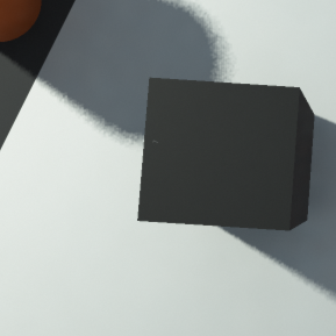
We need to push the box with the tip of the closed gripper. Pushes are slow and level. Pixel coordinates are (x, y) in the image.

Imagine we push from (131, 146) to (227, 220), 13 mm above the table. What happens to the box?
It slides, and turns counterclockwise by about 40° (seen from above).
